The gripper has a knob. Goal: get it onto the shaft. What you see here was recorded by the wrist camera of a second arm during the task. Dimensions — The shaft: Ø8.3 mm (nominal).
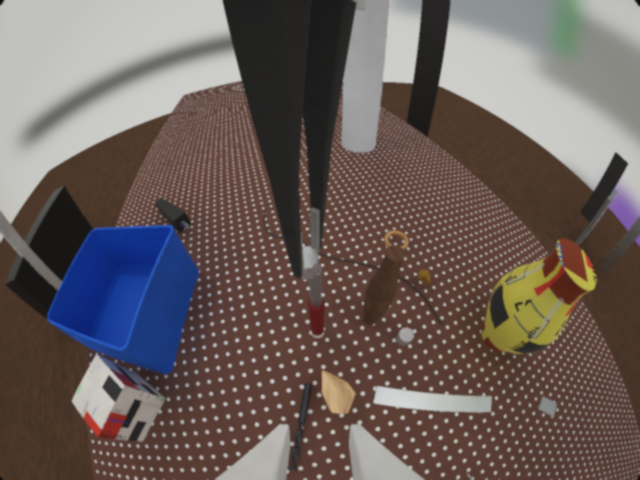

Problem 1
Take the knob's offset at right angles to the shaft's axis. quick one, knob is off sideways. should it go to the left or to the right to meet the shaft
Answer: to the right
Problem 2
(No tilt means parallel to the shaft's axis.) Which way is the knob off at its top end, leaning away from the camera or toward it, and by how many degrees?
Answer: Toward the camera, 6.2°
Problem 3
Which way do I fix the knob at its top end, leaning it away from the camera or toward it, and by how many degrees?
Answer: Away from the camera, 6.2°
